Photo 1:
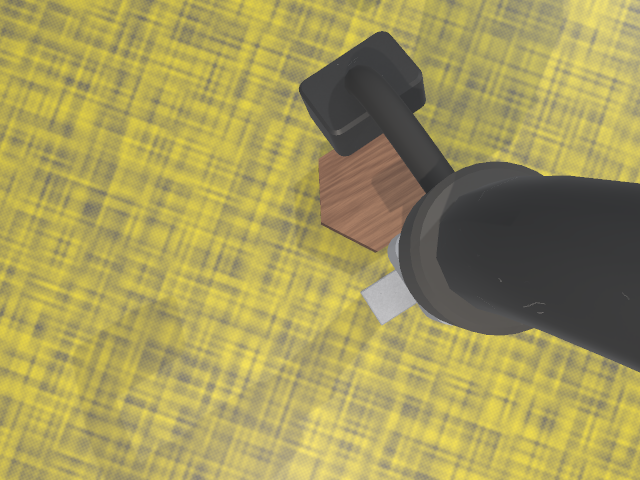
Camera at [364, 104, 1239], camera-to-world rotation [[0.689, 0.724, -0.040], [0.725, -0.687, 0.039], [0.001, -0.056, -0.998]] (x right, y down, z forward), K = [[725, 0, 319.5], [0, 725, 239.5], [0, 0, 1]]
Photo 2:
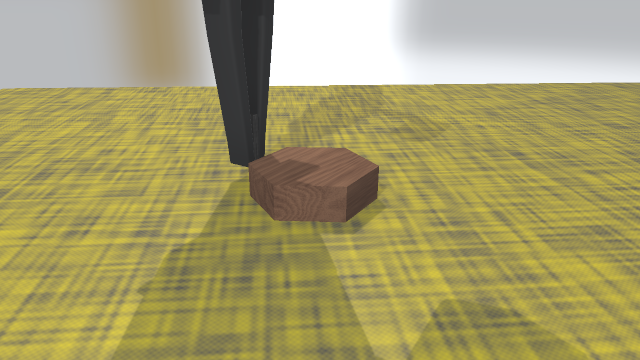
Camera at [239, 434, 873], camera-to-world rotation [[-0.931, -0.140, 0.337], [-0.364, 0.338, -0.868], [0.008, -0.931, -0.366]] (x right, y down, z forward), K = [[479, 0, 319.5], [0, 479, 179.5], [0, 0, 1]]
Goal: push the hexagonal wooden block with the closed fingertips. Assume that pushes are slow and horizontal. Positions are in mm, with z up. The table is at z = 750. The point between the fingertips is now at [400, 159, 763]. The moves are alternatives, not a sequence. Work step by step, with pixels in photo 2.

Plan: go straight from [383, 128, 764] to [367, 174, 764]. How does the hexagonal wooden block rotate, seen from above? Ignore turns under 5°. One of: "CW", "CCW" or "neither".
Center of mass: [313, 180]
Path: [288, 150] to [280, 173]
Looking along the push, its line passes 21 mm right of the center of mass.
Pushing on the right turns it counterclockwise.
Answer: CCW

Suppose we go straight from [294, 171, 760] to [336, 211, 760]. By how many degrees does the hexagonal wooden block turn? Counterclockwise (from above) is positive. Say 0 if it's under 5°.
Center of mass: [313, 180]
Path: [393, 194] to [303, 209]
Looking along the push, its line passes 36 mm left of the center of mass.
Pushing on the left turns it clockwise.
Answer: -28
